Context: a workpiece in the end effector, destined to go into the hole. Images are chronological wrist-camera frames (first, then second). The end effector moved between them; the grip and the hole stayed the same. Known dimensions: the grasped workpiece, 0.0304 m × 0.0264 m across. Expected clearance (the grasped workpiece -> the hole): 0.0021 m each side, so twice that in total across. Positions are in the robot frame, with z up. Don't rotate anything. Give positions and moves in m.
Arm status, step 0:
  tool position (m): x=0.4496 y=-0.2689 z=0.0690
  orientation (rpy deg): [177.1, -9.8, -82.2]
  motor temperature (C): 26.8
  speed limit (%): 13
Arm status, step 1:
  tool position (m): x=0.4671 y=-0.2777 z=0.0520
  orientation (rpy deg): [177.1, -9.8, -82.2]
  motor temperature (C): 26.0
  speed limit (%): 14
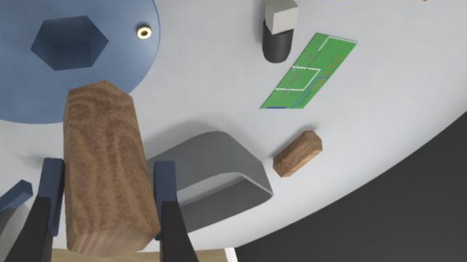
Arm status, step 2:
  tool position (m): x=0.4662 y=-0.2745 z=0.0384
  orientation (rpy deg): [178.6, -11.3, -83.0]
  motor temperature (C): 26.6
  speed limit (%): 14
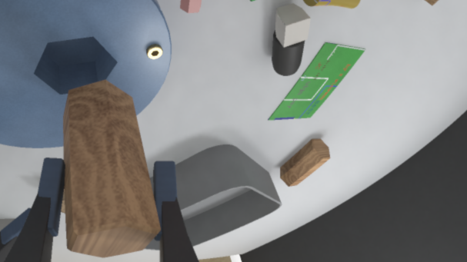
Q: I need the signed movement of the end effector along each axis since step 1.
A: x=-0.0009 y=0.0032 z=-0.0136

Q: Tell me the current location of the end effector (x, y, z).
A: x=0.4662 y=-0.2745 z=0.0384

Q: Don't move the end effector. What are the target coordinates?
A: x=0.4662 y=-0.2745 z=0.0384
